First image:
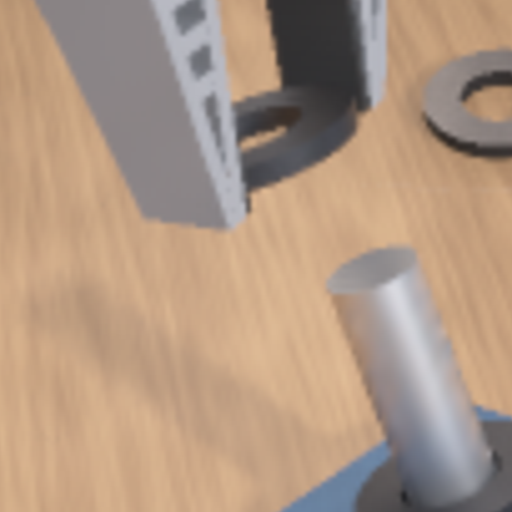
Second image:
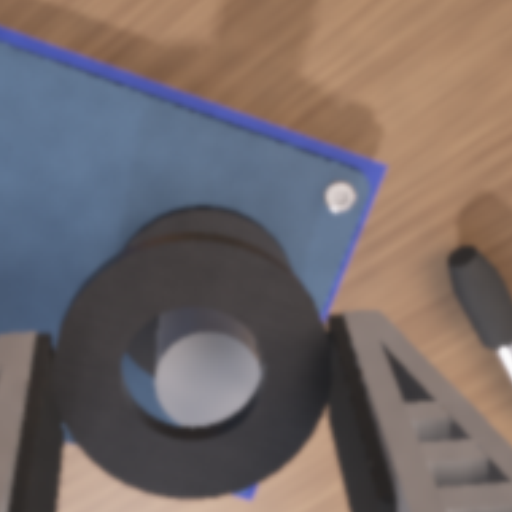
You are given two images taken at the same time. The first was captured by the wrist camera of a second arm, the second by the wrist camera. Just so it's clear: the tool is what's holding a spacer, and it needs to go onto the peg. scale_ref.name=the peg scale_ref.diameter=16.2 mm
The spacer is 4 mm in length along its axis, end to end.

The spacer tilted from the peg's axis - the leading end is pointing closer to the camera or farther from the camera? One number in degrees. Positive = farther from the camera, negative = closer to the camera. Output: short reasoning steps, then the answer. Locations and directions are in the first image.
If it were straight, the spacer would be seen about 73° from end-on
It's seen about 72° from end-on
Its back end leans 73 - 72 = 1° closer to the camera, so its leading end points farther from the camera
Answer: 1
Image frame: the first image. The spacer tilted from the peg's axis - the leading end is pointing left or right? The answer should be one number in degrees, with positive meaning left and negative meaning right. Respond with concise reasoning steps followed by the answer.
Leading end at (257, 153)
10 mm back along its center line: (238, 97)
If it were straight, that would be at (236, 98)
The difference has a component of 2.1 px right
At about 6.16 px/mm, that's 2.1 / 6.16 = 0.3 mm
Its back end leans asin(0.3 / 10) = 2° that way, so its leading end points left
Answer: 2
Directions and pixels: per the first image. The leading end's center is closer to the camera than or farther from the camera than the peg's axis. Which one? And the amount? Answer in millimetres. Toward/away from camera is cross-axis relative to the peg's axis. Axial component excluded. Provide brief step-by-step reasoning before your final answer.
The first image: leading end at (257, 153), peg at (371, 269)
The second image: leading end at (192, 362), peg at (208, 382)
Let g be the gap along the axis, d the offset away from the first image's camera, and s the offset to the right in the first image
s ≈ -10.6 mm
In the first image it looks 24.5 mm out along the axis: 0.93 g + 0.37 d + 0.01 s = 24.5
In the second image it looks -1.9 mm across the axis (right is positive): 0.76 d + 0.65 s = -1.9
Solving: g = 23.8 mm, d = 6.6 mm
Answer: Farther, 6.6 mm
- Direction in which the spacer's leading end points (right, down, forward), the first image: [0.29, 0.90, 0.33]
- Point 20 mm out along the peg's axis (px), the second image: (211, 436)
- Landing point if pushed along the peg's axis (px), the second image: (190, 306)
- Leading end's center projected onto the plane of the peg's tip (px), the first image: (307, 279)
